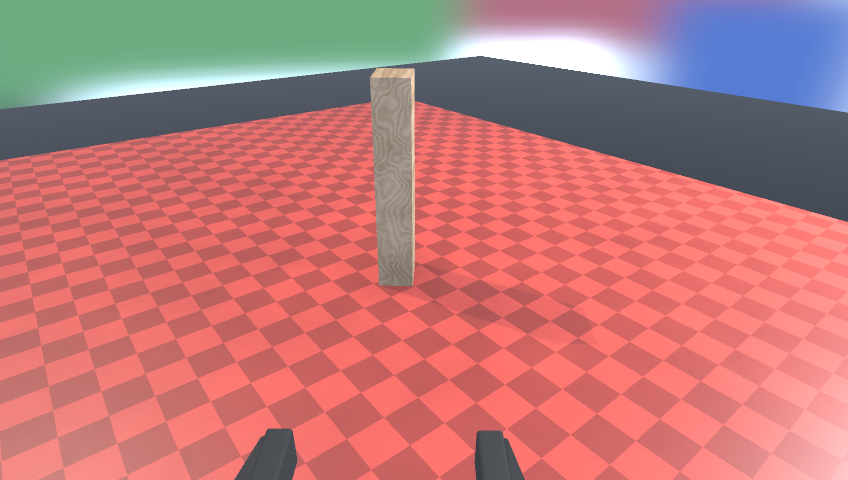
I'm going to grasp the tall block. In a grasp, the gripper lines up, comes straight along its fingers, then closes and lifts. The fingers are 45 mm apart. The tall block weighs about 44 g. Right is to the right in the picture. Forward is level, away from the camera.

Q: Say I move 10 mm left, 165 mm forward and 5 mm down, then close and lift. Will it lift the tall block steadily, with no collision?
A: No
